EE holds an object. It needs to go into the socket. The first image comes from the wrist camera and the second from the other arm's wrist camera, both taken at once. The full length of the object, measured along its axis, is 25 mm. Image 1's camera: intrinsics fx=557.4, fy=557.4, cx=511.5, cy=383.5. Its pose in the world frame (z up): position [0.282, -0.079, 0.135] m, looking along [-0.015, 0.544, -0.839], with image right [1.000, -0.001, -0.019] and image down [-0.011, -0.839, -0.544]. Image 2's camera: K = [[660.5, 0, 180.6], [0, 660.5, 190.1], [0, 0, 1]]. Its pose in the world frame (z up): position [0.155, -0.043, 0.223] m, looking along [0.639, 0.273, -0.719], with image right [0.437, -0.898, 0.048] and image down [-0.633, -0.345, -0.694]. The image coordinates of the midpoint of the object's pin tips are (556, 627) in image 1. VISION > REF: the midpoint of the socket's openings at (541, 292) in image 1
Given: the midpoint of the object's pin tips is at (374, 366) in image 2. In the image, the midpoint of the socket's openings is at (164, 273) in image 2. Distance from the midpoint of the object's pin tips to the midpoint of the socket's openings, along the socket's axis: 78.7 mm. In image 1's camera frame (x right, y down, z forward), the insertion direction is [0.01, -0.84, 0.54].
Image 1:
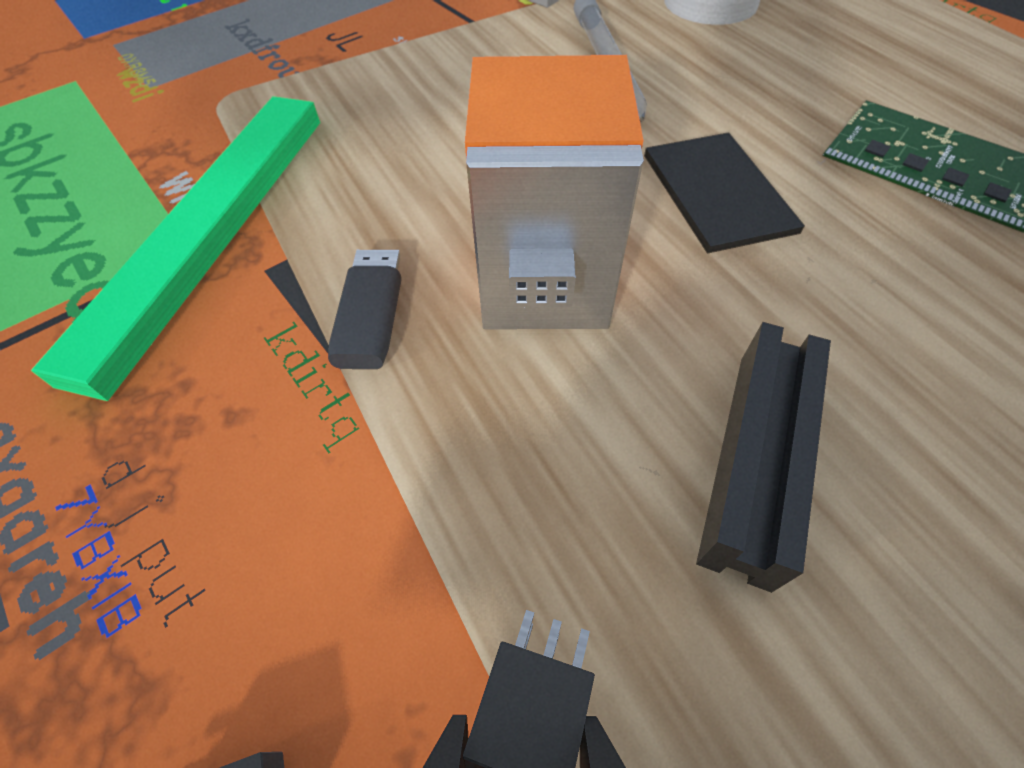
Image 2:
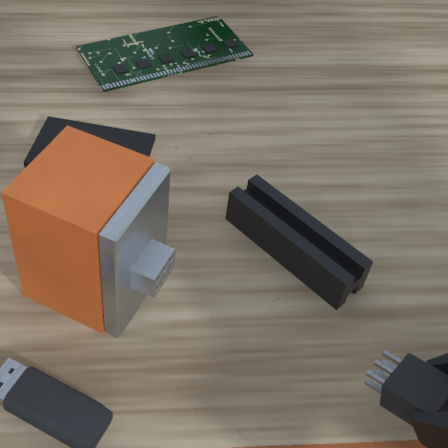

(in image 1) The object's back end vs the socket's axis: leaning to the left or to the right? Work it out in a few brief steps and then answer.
Tip at (556, 627)
20 mm back along its center line: (523, 750)
If it were straight, that would be at (560, 760)
The difference has a component of 36.4 px to the left
At about 6.25 px/mm, that's 36.4 / 6.25 = 5.8 mm
Its back end leans asin(5.8 / 20) = 17° that way, so its tip points to the right
So: Left
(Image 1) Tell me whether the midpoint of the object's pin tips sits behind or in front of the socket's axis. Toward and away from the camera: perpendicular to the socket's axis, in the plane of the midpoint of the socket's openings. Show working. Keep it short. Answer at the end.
Image 1: tip at (556, 627), socket at (541, 292)
Image 2: tip at (374, 366), socket at (164, 273)
Let g be the gap along the axis, d the offset away from image 1's camera, and s the offset to the right in image 1
s ≈ 1.1 mm
In image 1 it looks 60.2 mm out along the axis: 0.74 g + 0.67 d = 60.2
In image 2 it looks 76.9 mm out along the axis: 0.97 g + 0.22 d + 0.13 s = 76.9
Solving: g = 78.4 mm, d = 3.3 mm
So: Behind
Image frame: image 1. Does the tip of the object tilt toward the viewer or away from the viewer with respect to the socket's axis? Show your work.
If it were straight, the object would be seen about 81° from end-on
It's seen about 69° from end-on
Its back end leans 81 - 69 = 12° toward the viewer, so its tip points away from the viewer
So: Away
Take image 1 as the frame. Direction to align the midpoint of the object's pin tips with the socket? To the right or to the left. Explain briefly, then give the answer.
Tip at (556, 627), socket at (541, 292)
Gap along the axis ≈ 78.7 mm
Pushed straight in, it lands at (546, 299)
Its miss has a component of 4.5 px to the right
Scale that way ≈ 3.91 px/mm
Offset = 4.5 / 3.91 = 1.2 mm
So: Left
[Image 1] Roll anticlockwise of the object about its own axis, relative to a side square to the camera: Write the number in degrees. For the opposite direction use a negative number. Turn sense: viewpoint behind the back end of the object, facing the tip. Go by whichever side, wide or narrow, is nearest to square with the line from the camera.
+2
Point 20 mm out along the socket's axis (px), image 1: (543, 356)
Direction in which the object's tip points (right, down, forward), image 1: [0.31, -0.68, 0.67]
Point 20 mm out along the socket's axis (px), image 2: (214, 295)
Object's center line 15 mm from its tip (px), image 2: (415, 391)
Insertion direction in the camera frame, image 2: [-0.89, -0.35, 0.28]
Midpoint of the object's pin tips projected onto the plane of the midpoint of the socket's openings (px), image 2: (166, 275)
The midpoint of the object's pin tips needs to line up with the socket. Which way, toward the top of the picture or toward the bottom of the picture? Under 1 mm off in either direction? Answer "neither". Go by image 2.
neither
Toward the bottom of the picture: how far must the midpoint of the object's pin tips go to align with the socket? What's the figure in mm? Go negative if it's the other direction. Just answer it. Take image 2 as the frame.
-0.5
